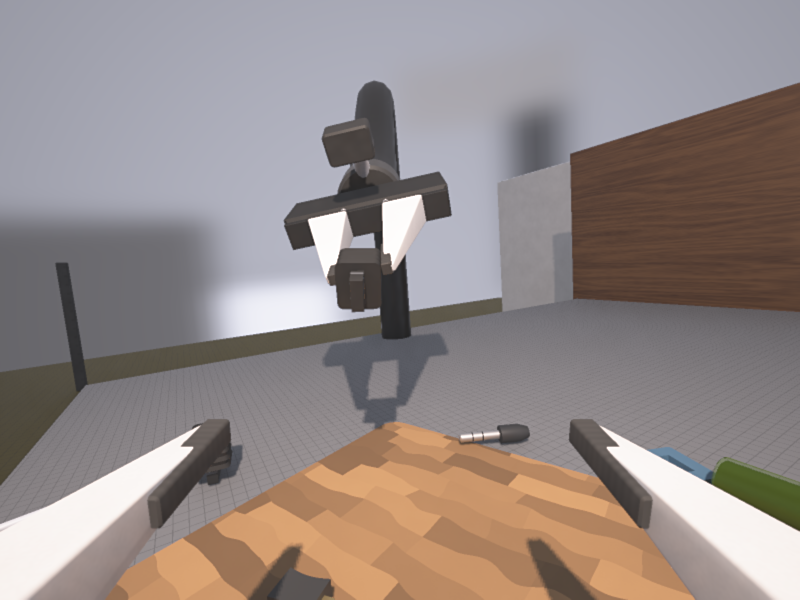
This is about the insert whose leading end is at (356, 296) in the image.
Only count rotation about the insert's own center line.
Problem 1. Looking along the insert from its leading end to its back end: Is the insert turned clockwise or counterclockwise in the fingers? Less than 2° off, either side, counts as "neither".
clockwise
